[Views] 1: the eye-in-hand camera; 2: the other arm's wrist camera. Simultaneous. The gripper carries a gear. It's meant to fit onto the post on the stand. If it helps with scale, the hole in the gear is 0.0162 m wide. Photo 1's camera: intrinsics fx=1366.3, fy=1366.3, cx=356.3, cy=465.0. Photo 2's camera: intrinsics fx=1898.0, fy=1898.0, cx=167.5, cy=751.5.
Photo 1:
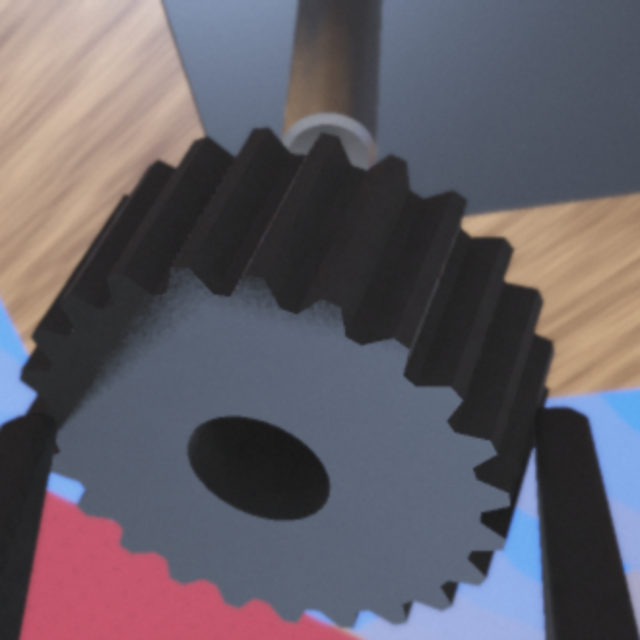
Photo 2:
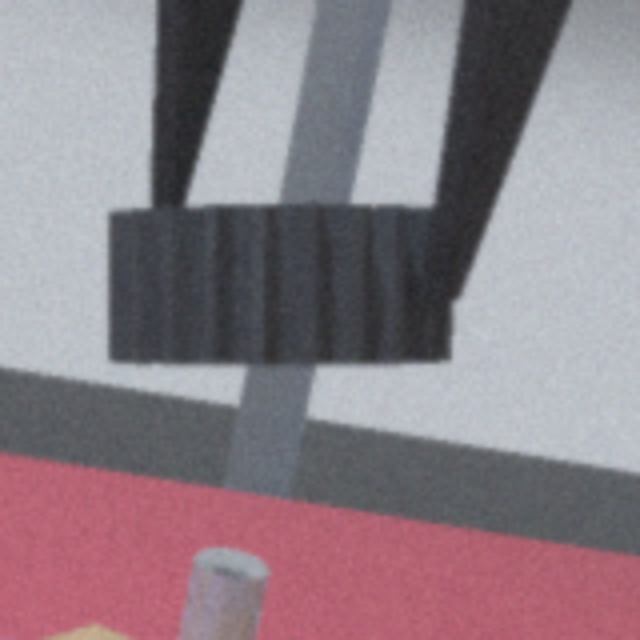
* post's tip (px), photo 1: [328, 158]
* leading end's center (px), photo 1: [323, 328]
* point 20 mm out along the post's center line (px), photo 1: [320, 254]
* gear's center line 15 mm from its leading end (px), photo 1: [282, 417]
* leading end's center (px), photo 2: [279, 361]
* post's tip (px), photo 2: [232, 559]
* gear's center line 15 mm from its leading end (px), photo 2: [280, 265]
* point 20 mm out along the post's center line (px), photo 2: [255, 444]
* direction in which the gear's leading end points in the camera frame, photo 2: [0.00, 0.97, 0.23]
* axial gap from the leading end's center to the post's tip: 34 mm
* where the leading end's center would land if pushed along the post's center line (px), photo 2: [239, 561]
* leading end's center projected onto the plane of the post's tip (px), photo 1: [335, 155]

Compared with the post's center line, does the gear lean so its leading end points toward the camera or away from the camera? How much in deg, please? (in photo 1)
1.3° toward

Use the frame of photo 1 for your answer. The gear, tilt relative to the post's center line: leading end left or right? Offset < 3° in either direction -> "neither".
right

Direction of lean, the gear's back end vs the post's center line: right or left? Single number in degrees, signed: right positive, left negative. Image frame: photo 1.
-14.7

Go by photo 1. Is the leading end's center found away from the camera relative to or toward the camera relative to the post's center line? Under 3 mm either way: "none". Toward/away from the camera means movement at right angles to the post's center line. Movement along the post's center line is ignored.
none

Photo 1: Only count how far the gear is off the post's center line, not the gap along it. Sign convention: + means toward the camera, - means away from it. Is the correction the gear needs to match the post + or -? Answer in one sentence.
The correction is -.

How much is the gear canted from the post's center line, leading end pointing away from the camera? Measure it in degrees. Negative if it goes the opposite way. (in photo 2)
-9.9

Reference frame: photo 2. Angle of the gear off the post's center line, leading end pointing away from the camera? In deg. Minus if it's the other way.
-9.9
